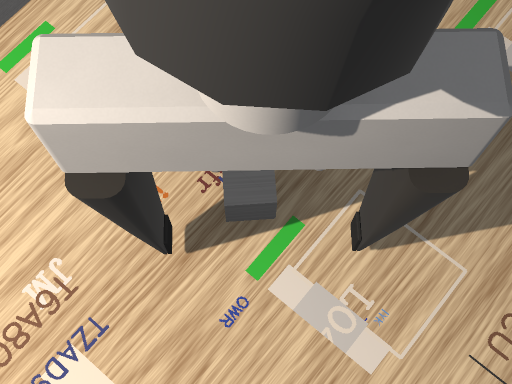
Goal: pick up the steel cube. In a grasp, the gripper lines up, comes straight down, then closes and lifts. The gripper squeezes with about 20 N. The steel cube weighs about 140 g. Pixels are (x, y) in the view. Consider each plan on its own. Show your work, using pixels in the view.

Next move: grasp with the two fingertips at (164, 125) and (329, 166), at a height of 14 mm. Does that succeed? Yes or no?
Way in: clear.
The fingers overlap it by 12 mm from their tips.
They only catch its edge, so the first finger pushes it aside.
Answer: No

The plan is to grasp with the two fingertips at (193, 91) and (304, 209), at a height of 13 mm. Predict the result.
Way in: clear.
The fingers overlap it by 13 mm from their tips.
They meet a corner or a slope.
That's too steep for friction to hold.
Answer: It slips out as the fingers close.
